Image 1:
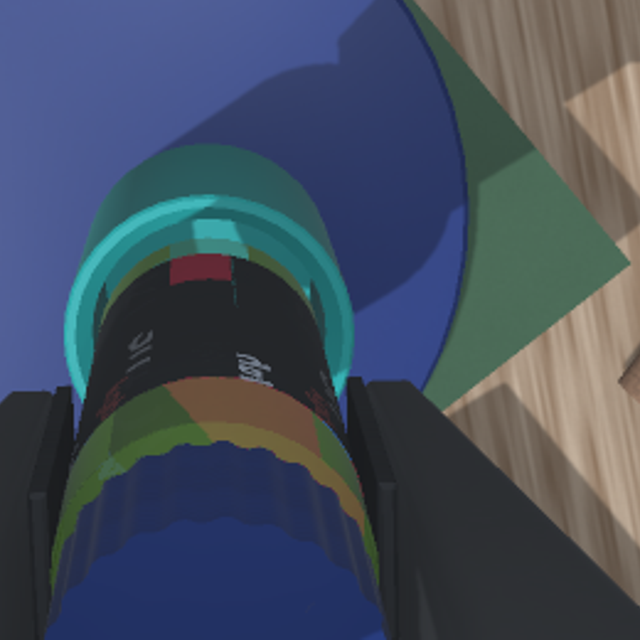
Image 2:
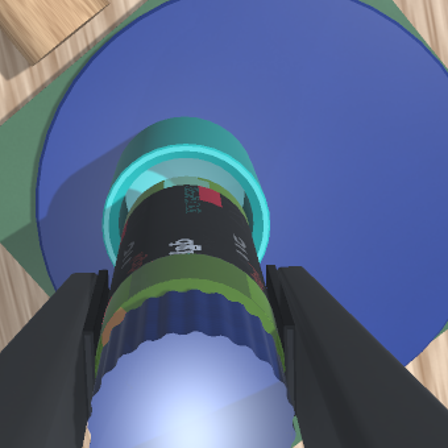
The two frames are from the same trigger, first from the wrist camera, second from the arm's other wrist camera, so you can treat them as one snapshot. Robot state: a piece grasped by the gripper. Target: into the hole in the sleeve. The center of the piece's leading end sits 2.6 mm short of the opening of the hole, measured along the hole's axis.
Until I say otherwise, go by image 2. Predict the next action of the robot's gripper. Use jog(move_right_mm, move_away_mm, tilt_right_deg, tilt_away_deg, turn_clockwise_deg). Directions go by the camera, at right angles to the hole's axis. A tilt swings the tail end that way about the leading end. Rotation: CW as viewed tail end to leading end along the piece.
jog(0.0, -0.8, 0, 0, 0)

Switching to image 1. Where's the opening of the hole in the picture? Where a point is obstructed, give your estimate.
(209, 337)

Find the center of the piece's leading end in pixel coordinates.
(208, 338)

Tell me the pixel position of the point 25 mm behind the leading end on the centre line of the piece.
(210, 426)

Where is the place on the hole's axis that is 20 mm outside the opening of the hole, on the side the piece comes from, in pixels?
(210, 403)

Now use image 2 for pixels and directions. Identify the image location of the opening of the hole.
(186, 226)

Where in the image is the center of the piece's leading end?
(186, 234)

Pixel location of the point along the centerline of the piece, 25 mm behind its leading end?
(187, 283)

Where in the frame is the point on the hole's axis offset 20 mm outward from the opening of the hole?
(187, 262)

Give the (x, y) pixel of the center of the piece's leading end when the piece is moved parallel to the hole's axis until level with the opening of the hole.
(186, 230)

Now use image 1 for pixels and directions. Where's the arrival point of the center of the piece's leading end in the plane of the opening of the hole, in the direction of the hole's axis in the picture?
(208, 331)
